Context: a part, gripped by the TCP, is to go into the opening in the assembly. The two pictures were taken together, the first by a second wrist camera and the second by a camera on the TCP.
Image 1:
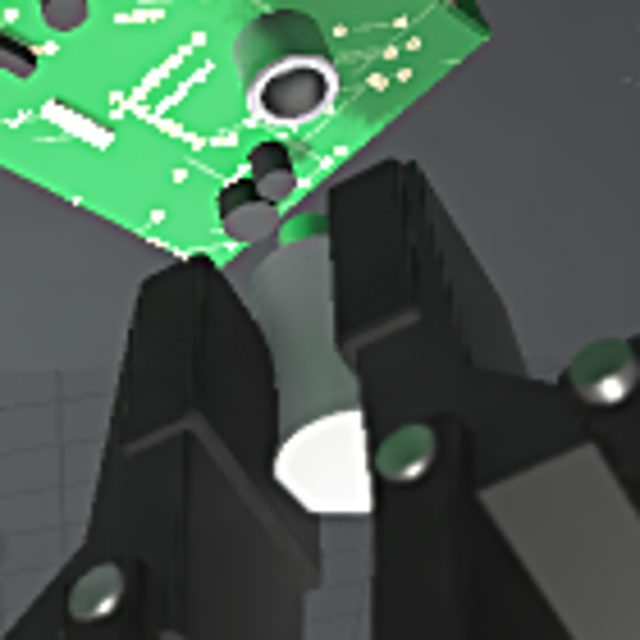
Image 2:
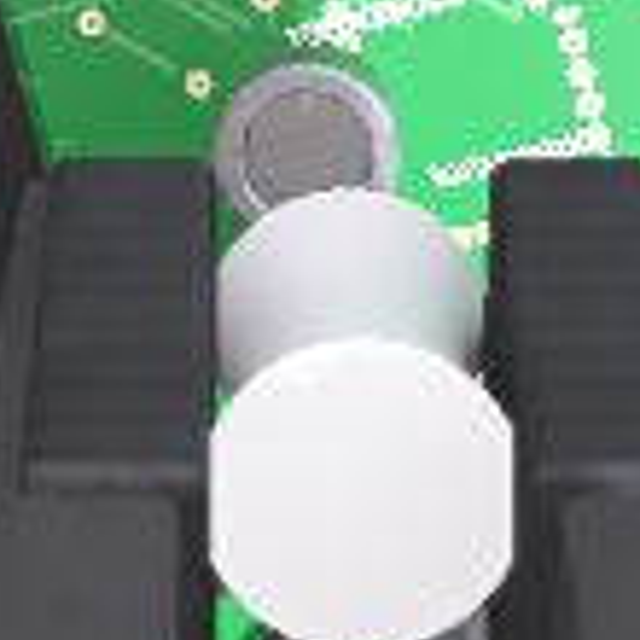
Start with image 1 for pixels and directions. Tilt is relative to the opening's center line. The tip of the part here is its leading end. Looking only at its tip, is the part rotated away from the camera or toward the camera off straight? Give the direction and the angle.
Away from the camera, 5°
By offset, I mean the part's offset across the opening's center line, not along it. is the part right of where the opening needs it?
no
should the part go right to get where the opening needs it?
yes
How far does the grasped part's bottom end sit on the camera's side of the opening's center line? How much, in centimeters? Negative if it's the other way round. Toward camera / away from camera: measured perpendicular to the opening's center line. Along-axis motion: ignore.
+0.13
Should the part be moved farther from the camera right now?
Yes
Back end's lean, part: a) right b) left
b
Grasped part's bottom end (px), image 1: [308, 235]
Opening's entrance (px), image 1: [294, 93]
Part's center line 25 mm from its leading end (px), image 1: [346, 425]
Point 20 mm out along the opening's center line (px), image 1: [339, 220]
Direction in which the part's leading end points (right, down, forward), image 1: [-0.12, -0.61, 0.78]
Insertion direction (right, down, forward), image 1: [-0.23, -0.64, 0.73]
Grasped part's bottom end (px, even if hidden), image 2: [344, 278]
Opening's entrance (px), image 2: [305, 158]
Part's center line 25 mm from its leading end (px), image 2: [359, 460]
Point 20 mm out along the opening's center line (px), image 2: [286, 230]
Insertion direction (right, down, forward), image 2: [0.07, -0.09, 0.99]
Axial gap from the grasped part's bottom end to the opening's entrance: 2.17 cm
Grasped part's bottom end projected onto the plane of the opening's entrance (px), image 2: [359, 195]
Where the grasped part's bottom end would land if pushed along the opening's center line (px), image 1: [262, 96]
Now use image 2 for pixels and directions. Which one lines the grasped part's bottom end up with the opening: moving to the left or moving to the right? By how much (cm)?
Left, 0.31 cm
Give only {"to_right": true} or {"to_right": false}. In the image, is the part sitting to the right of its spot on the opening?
{"to_right": true}
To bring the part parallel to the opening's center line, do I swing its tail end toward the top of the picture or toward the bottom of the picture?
Up
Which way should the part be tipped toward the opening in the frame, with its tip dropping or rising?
dropping
